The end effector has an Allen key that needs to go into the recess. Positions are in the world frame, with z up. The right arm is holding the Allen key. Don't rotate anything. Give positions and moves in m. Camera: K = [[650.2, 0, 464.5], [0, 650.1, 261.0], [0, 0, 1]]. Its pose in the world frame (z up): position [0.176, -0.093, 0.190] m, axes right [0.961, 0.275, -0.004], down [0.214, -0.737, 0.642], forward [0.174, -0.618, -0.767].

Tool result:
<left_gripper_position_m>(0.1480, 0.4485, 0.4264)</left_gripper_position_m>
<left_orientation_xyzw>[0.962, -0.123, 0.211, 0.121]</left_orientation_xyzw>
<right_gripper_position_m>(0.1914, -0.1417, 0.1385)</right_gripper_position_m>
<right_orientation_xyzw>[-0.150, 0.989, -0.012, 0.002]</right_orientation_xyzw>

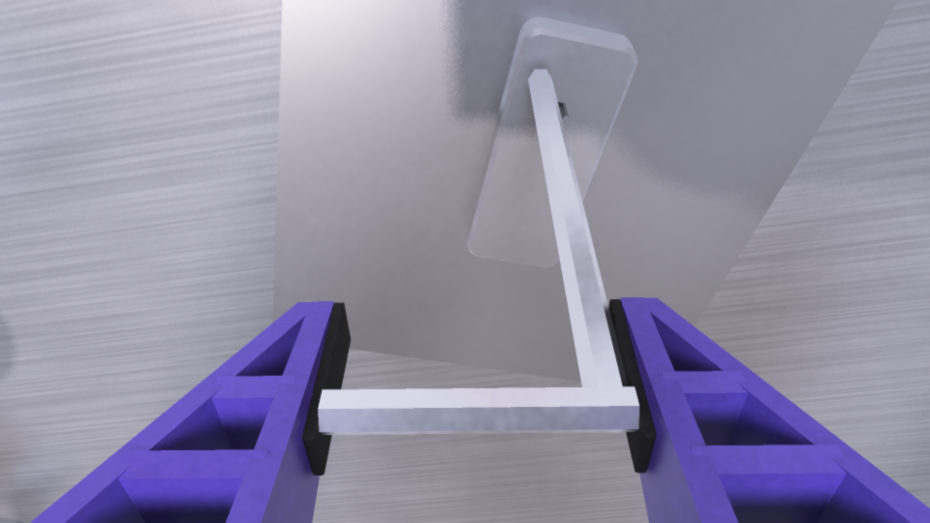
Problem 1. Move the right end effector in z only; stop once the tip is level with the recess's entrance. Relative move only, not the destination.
(0.0000, 0.0000, -0.0018)
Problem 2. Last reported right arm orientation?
[-0.150, 0.989, -0.012, 0.002]
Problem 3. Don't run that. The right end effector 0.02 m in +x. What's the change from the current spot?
(0.0200, 0.0000, 0.0000)
